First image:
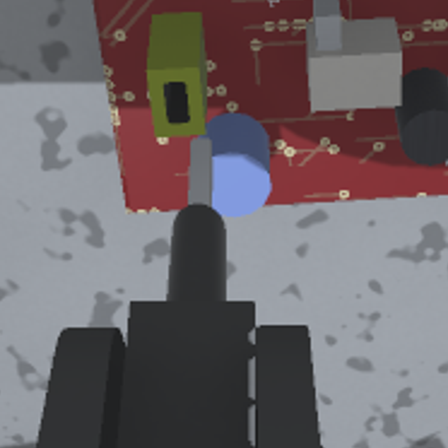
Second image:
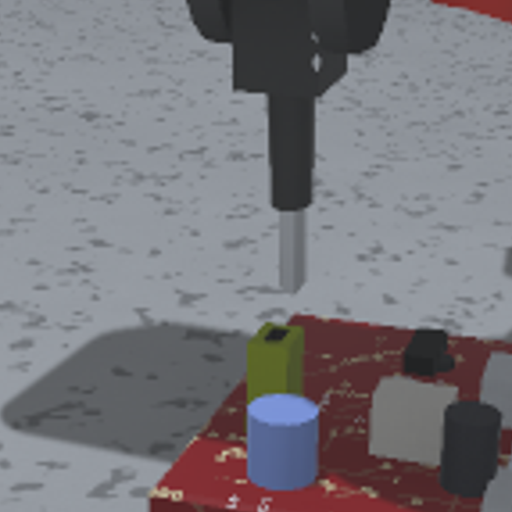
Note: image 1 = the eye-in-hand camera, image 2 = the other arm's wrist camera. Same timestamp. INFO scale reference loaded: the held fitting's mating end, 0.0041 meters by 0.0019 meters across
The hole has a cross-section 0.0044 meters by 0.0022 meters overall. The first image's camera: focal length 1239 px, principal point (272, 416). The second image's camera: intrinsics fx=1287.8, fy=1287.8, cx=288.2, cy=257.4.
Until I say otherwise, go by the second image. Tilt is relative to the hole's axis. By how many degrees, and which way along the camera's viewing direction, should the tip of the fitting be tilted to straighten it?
5.0° toward the camera

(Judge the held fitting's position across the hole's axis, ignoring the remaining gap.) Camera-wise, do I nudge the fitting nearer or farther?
farther

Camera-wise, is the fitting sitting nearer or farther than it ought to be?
nearer

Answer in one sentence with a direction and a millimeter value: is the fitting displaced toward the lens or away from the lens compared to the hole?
It is displaced 2.3 mm toward the lens.

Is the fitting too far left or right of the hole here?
right

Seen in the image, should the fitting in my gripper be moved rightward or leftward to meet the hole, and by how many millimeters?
Leftward, 1.9 mm

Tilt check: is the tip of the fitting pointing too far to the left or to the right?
right

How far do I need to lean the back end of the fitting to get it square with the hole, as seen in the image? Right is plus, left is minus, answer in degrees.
2.2°

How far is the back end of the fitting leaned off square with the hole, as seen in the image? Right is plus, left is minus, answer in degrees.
-2.2°
